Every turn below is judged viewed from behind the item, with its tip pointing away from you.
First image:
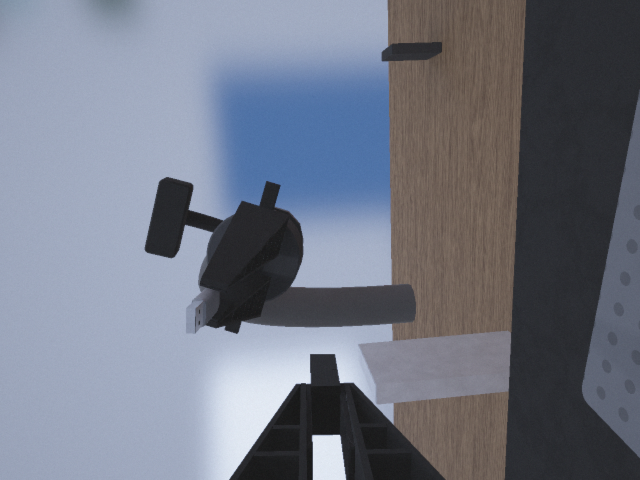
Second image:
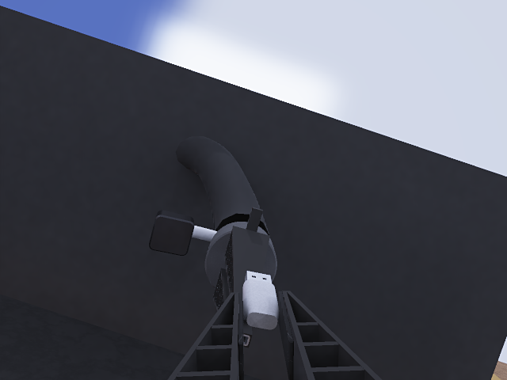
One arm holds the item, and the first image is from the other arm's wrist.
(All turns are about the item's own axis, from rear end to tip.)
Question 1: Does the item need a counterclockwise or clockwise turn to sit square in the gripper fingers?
counterclockwise
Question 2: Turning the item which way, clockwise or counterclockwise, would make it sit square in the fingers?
counterclockwise
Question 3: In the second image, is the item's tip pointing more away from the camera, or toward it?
away
